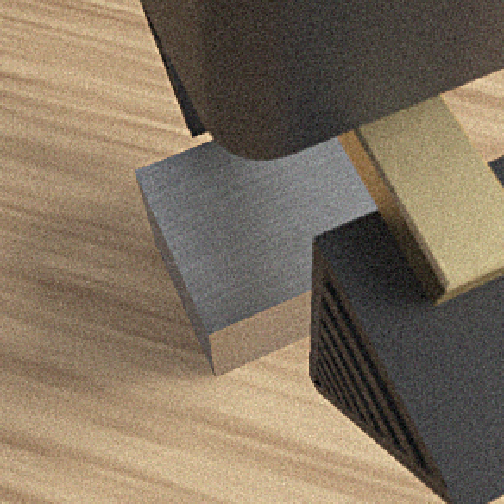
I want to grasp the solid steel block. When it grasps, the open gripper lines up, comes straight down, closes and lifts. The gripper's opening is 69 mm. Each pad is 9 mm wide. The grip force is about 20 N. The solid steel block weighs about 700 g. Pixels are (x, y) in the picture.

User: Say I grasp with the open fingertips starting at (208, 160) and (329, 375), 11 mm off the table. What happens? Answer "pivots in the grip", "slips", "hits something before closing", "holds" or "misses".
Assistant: holds
